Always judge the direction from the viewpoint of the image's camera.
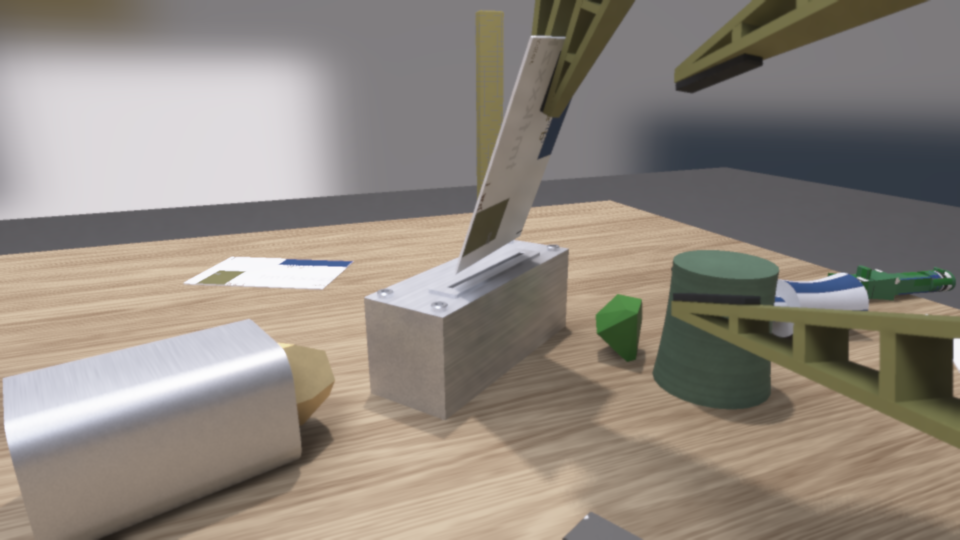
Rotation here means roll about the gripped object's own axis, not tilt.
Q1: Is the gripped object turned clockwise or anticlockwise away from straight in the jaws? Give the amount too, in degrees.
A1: anticlockwise, 16 deg

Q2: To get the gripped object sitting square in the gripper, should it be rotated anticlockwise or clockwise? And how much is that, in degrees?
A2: clockwise, 16 deg
